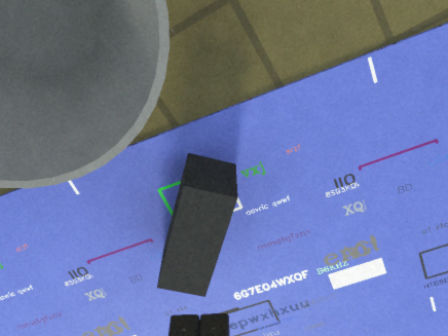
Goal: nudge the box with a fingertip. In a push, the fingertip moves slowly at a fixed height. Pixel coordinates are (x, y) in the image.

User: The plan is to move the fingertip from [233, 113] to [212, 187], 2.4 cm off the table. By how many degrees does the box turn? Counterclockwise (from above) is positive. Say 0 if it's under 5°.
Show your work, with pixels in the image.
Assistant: In the image, it goes mostly down.
The center of mass is at [196, 225]. Projected to the push's height, it's at [196, 234].
The push's line passes through the center of mass.
Pushing down, through the center of mass, slides it with almost no turn.
Answer: 0
